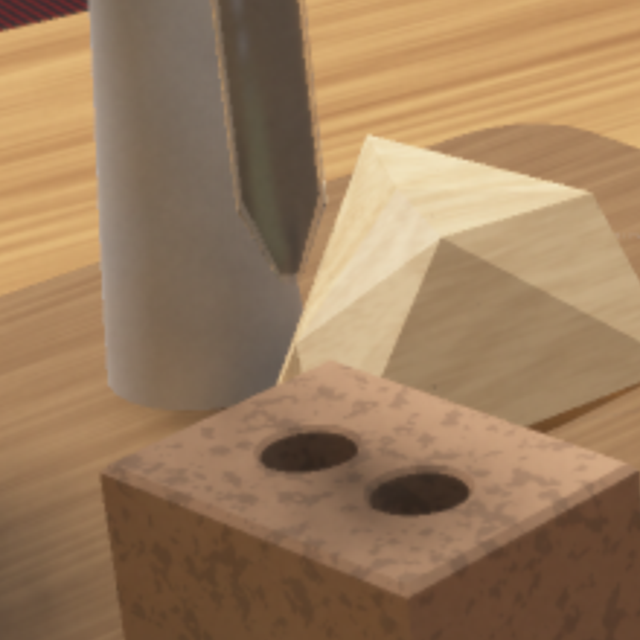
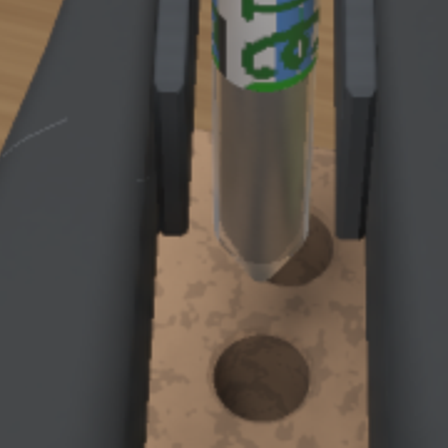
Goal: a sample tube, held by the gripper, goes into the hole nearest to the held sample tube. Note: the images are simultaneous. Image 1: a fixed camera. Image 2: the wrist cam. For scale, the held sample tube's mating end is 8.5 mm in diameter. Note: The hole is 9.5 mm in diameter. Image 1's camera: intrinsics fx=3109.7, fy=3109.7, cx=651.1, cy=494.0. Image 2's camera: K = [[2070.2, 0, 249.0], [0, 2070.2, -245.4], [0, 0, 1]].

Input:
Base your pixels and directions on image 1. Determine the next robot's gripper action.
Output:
It's lined up and straight, so push it straight in.
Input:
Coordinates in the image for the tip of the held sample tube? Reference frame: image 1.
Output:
[290, 279]
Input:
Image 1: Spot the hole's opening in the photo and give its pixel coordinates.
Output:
[308, 448]
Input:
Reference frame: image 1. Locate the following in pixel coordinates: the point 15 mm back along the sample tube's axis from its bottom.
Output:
[273, 130]
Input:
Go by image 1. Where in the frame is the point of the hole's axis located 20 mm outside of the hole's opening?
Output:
[286, 258]
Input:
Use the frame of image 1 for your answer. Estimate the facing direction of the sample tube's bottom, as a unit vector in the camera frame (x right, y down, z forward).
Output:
[0.05, 0.89, 0.45]
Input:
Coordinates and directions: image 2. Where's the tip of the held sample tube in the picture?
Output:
[260, 272]
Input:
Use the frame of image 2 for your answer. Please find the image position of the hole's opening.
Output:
[261, 374]
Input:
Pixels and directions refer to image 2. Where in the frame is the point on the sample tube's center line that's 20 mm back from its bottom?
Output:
[262, 137]
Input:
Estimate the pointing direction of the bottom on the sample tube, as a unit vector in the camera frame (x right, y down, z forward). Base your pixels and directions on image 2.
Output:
[-0.01, 0.74, 0.67]
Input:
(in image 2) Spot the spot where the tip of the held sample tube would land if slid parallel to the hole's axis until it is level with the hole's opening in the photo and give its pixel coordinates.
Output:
[257, 375]
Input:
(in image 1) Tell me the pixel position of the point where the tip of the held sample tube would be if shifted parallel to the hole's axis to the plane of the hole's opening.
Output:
[309, 446]
